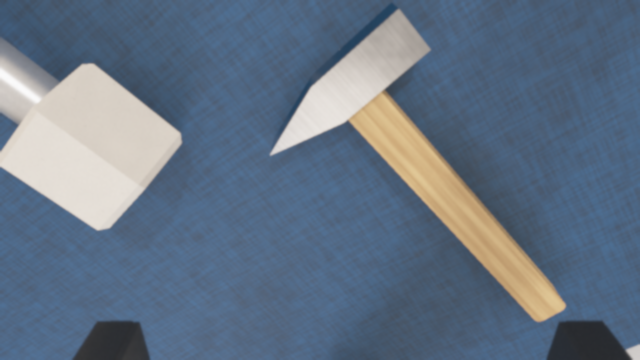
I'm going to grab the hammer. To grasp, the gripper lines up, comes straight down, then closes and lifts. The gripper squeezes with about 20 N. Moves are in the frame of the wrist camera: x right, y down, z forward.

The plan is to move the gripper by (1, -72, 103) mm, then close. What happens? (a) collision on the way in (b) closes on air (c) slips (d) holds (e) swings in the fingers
d

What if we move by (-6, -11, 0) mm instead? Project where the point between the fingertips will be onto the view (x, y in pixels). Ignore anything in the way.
(320, 292)
